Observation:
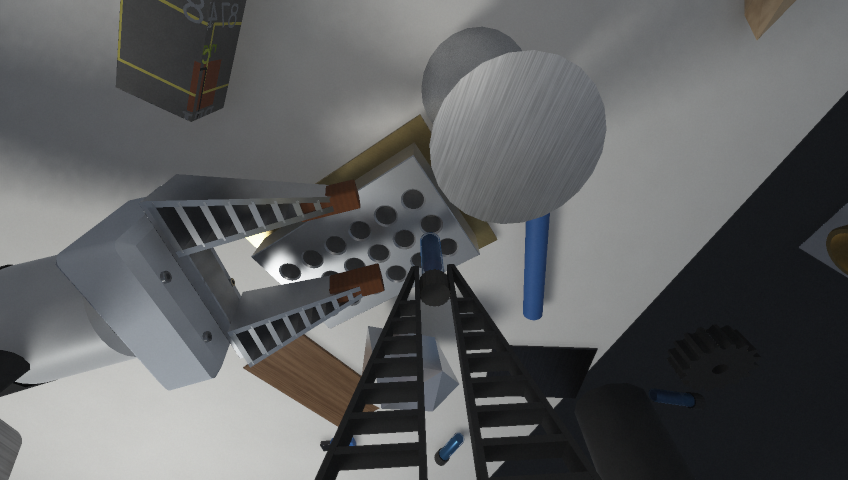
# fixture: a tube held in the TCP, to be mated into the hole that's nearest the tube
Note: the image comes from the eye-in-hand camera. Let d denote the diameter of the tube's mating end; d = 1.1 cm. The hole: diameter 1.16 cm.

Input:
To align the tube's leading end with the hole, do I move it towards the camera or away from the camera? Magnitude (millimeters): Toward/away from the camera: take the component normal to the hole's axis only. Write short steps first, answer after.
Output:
Tip at (429, 239), hole at (431, 225)
Gap along the axis ≈ 7.7 mm
Pushed straight in, it lands at (429, 232)
Its miss has a component of 7.5 px away from the camera
Scale that way ≈ 1.52 px/mm
Offset = 7.5 / 1.52 = 4.9 mm
So: towards, 4.9 mm

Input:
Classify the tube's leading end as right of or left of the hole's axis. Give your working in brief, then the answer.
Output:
Tip at (429, 239), hole at (431, 225)
Gap along the axis ≈ 7.7 mm
Pushed straight in, it lands at (429, 232)
Its miss has a component of 1.5 px left
Scale that way ≈ 1.76 px/mm
Offset = 1.5 / 1.76 = 0.9 mm
So: left

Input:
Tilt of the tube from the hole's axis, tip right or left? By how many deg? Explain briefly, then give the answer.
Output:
Tip at (429, 239)
30 mm back along its center line: (433, 273)
If it were straight, that would be at (430, 273)
The difference has a component of 2.6 px right
At about 2.09 px/mm, that's 2.6 / 2.09 = 1.2 mm
Its tail end leans asin(1.2 / 30) = 2° that way, so its tip points left
So: left, 2°

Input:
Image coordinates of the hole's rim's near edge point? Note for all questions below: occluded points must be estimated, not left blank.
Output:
(430, 215)

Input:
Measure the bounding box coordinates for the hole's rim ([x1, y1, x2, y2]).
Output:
[420, 216, 441, 233]

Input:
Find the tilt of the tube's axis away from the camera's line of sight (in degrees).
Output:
32°

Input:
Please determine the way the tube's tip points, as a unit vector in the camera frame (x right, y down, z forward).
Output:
[-0.04, -0.53, 0.85]

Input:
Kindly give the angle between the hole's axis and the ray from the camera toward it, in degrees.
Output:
30°
